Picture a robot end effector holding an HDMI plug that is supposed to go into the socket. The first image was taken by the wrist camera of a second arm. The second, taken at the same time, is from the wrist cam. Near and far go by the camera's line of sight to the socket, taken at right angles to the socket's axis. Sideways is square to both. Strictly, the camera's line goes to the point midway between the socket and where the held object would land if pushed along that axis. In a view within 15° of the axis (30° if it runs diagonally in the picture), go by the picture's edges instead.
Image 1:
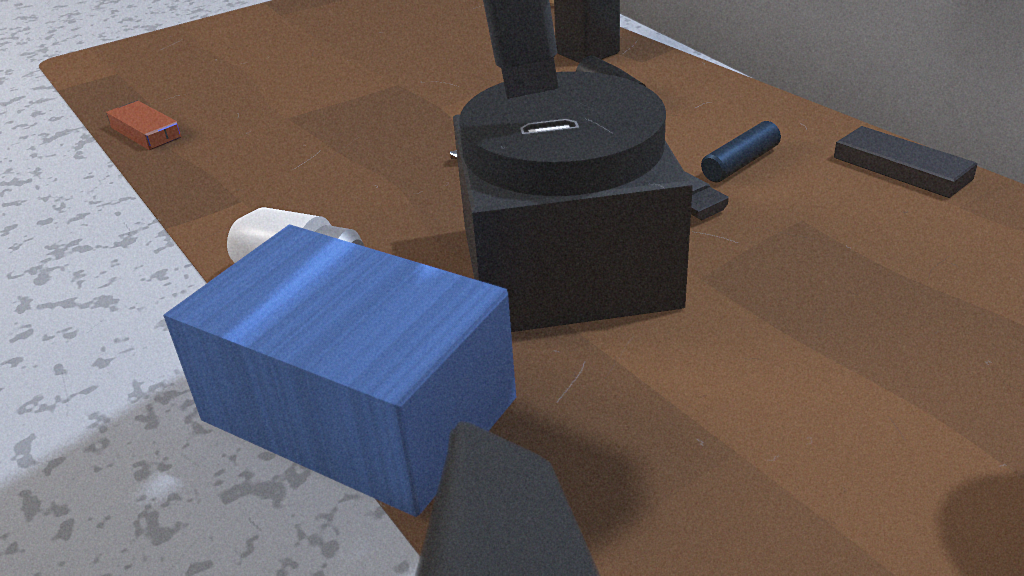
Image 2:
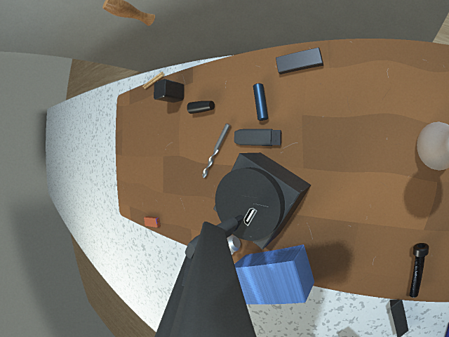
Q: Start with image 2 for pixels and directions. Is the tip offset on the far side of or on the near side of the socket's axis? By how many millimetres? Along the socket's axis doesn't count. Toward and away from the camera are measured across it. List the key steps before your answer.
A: Image 2: tip at (238, 221), socket at (249, 216)
Image 1: tip at (532, 90), socket at (548, 126)
Let g be the gap along the axis, d the offset away from image 2's camera, and s the offset downward in image 2
s ≈ -0.5 mm
In image 2 it looks 9.0 mm out along the axis: 0.54 g + 0.84 d = 9.0
In image 1 it looks 9.6 mm out along the axis: 0.9 g + 0.13 d - 0.42 s = 9.6
Solving: g = 9.8 mm, d = 4.4 mm
Answer: far side, 4.4 mm
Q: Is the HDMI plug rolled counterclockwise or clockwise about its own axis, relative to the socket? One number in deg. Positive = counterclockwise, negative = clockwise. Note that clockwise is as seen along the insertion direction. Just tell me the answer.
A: -3
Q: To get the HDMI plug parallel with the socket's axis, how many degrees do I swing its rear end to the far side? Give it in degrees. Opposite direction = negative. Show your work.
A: If it were straight, the HDMI plug would be seen about 36° from end-on
It's seen about 42° from end-on
Its rear end leans 42 - 36 = 6° to the far side, so its tip points to the near side
Answer: -6
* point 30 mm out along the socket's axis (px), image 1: (544, 18)
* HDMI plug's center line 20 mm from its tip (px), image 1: (519, 18)
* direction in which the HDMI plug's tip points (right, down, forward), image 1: [0.17, 0.80, 0.58]
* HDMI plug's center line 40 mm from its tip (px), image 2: (200, 244)
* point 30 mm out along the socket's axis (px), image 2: (227, 228)
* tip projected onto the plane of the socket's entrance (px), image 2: (245, 218)
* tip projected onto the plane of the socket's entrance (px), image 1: (533, 123)
